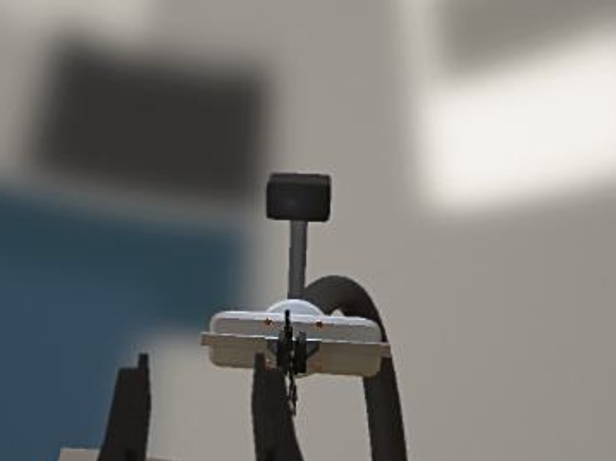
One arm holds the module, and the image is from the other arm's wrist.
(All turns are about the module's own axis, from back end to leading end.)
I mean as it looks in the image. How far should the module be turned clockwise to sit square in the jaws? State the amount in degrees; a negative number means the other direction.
6
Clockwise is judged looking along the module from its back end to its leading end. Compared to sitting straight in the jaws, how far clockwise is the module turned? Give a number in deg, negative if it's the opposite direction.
6
